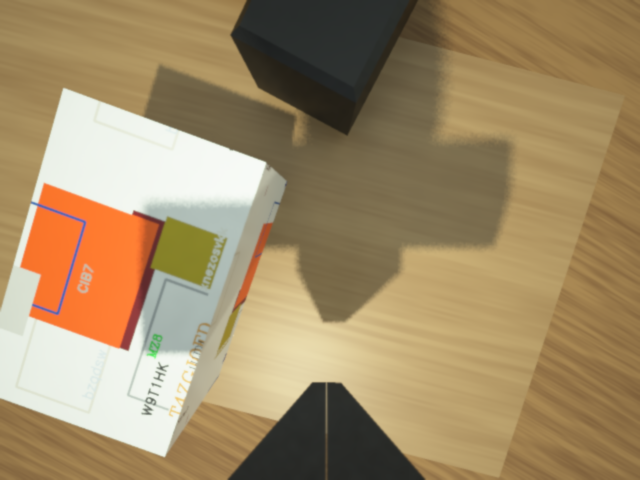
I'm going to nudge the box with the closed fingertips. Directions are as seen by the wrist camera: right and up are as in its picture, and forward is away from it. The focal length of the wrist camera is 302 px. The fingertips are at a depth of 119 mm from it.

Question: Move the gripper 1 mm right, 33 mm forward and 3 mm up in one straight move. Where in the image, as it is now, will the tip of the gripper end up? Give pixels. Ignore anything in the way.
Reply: (326, 357)

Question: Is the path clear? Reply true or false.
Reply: true
